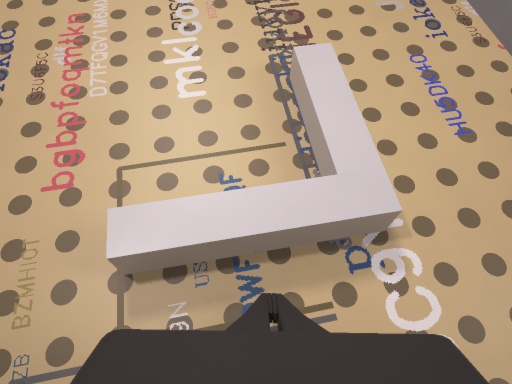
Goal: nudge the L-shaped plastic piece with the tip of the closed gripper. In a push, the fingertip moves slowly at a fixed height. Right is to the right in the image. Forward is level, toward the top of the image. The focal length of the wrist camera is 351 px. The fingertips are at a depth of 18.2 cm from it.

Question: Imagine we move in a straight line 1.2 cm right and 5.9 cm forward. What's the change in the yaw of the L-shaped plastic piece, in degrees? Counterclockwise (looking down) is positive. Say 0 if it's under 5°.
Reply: 0

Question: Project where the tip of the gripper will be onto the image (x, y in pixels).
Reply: [288, 197]
